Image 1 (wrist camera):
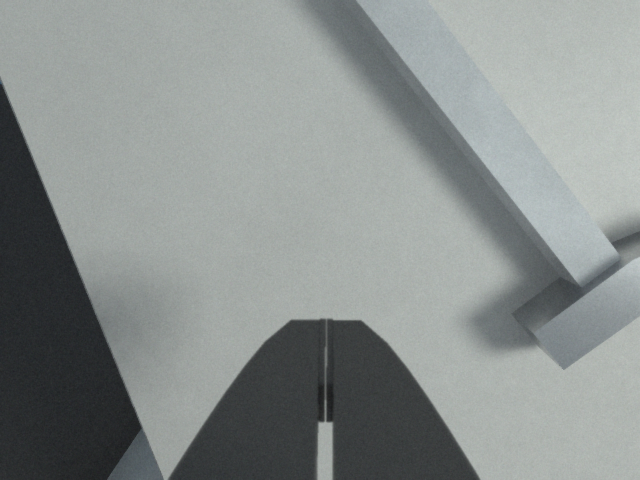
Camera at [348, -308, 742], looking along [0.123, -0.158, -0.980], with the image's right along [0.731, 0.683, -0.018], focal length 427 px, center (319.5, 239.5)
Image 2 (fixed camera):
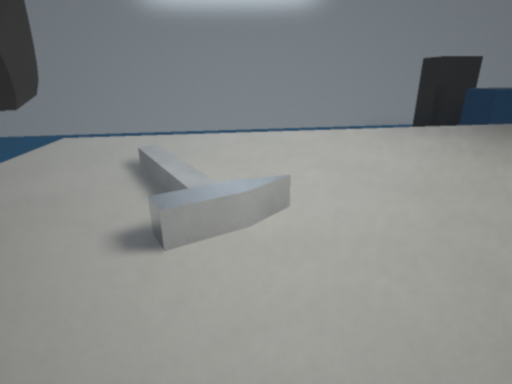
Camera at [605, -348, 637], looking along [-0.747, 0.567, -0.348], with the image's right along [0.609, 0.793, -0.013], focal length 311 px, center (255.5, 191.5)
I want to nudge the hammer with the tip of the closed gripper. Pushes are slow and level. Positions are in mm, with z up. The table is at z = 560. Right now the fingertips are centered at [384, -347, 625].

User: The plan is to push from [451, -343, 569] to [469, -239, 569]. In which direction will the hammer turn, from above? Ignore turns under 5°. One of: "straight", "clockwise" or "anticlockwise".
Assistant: anticlockwise
